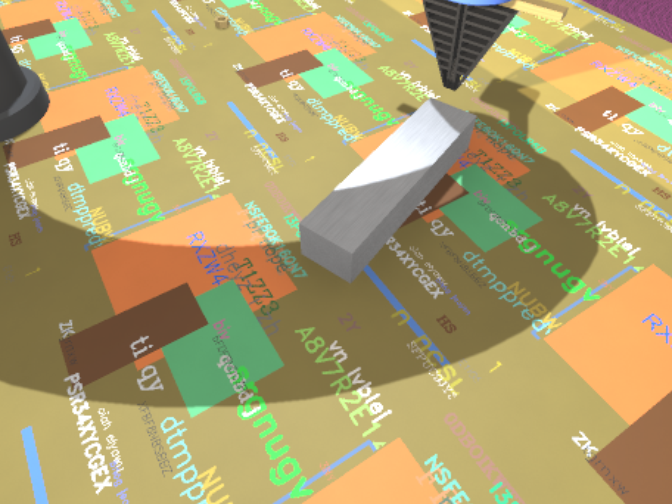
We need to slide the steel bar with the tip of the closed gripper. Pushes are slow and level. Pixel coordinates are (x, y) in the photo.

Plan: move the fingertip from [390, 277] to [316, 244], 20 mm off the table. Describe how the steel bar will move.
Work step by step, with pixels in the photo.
In the photo, it goes mostly left.
The center of mass is at [394, 180]. Projected to the push's height, it's at [395, 174].
The push's line passes below the center of mass.
Pushing left, below the center of mass, turns it clockwise.
Answer: It slides, and turns clockwise by about 20° (seen from above).
